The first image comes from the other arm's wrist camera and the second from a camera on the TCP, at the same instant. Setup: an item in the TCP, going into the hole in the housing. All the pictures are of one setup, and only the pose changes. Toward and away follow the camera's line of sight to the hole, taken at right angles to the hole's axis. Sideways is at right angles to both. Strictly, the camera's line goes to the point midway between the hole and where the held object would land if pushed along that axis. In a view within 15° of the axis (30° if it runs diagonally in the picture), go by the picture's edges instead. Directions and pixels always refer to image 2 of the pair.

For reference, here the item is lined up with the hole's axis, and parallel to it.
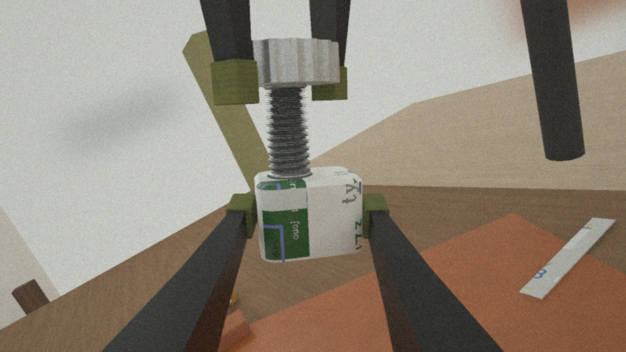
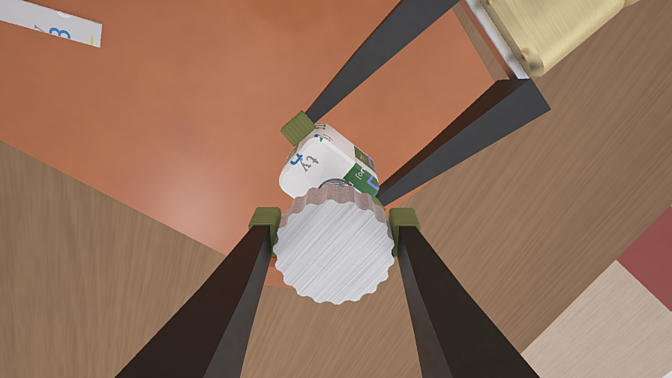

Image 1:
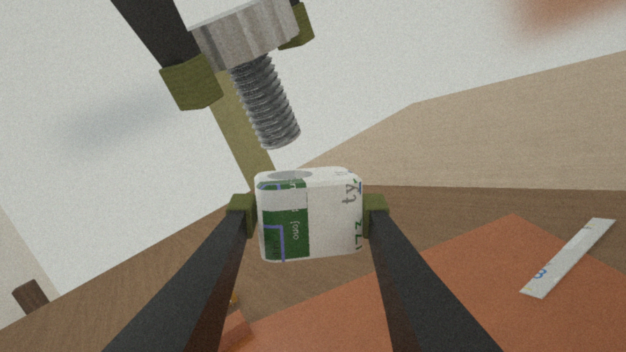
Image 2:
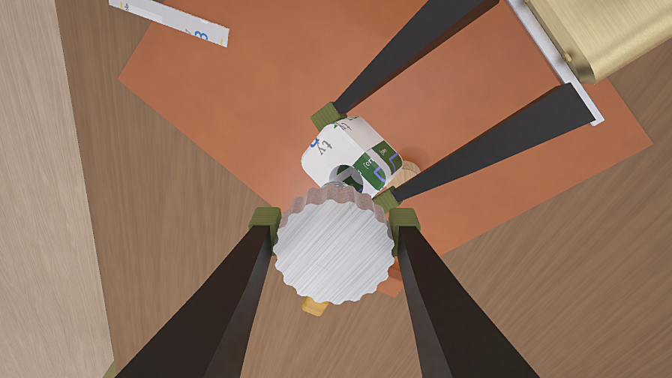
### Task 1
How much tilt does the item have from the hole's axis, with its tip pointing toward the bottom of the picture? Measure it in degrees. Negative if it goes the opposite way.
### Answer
-18
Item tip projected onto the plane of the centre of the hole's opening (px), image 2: (348, 187)
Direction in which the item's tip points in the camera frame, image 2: [0.01, -0.39, 0.92]

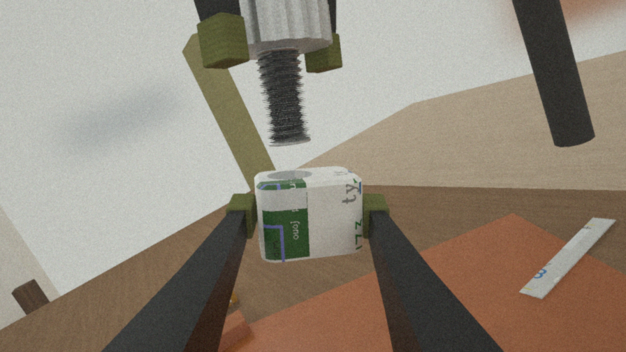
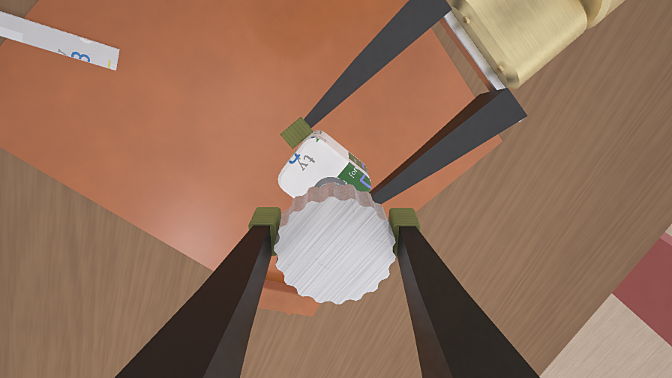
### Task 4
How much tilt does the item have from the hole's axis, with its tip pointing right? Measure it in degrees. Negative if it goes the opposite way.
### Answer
-3
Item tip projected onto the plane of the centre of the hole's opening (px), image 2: (333, 191)
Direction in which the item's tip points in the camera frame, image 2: [-0.03, -0.35, 0.93]

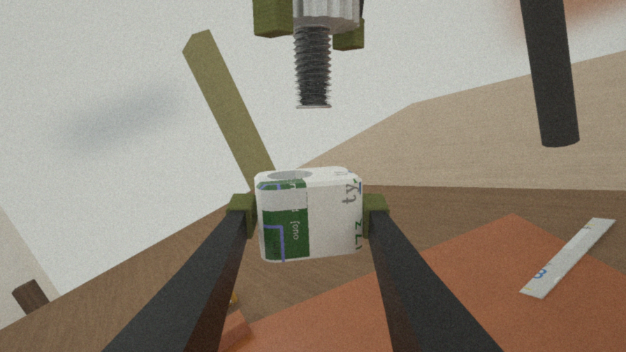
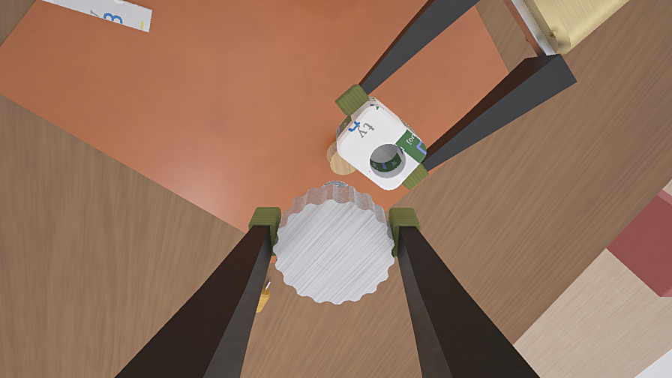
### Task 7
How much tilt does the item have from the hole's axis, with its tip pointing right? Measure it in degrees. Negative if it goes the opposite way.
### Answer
2
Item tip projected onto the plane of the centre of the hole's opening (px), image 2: (334, 177)
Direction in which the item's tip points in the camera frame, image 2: [0.01, -0.39, 0.92]

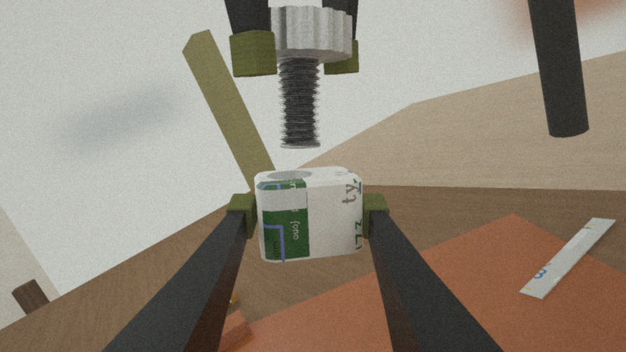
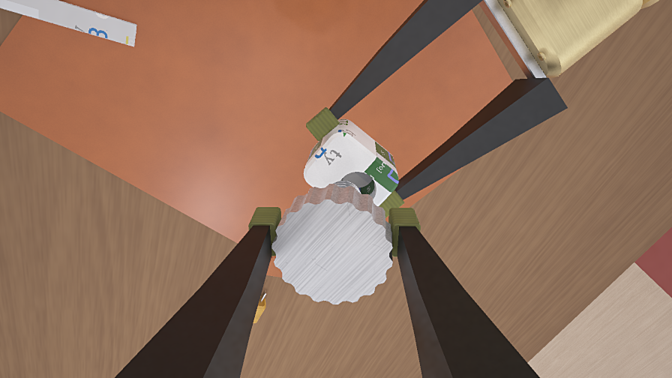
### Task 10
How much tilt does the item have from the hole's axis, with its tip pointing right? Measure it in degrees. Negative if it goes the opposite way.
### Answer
3
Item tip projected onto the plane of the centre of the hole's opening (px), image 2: (344, 188)
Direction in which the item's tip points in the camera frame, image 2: [0.10, -0.39, 0.92]
